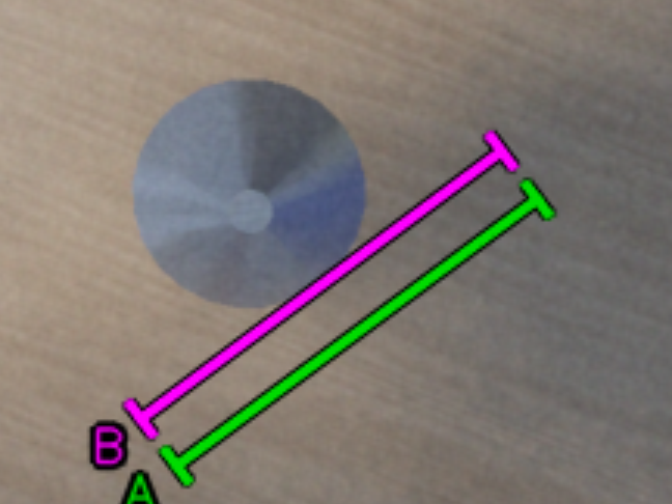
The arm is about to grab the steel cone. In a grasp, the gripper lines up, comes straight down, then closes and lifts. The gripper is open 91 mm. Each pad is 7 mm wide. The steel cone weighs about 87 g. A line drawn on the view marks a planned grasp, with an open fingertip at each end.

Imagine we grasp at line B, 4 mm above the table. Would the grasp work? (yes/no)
no
